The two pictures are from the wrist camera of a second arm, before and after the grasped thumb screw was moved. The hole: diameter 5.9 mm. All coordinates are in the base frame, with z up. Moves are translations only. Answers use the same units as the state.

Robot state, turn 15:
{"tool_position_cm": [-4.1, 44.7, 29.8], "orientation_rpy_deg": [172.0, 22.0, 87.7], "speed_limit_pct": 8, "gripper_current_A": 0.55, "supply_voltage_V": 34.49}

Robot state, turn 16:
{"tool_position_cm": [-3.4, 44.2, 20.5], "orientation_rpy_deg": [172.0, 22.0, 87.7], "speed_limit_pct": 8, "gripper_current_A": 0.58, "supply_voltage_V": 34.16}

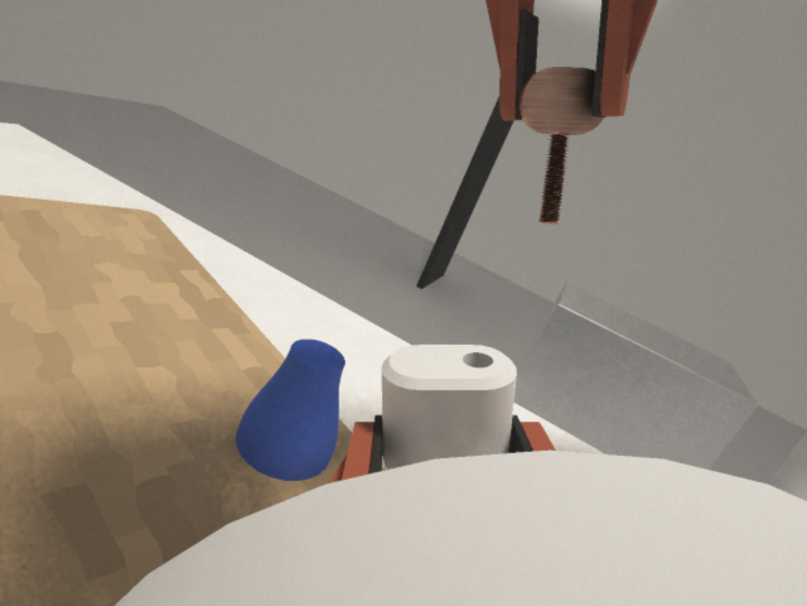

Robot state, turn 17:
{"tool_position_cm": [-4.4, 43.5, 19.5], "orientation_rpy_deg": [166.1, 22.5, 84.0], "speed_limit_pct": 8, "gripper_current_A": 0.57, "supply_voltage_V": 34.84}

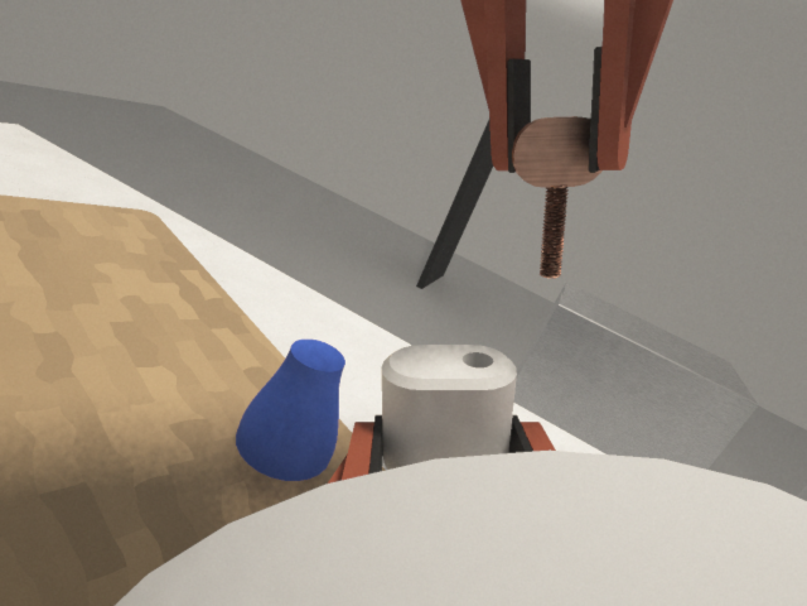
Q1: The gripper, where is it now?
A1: [-4.4, 43.5, 19.5]
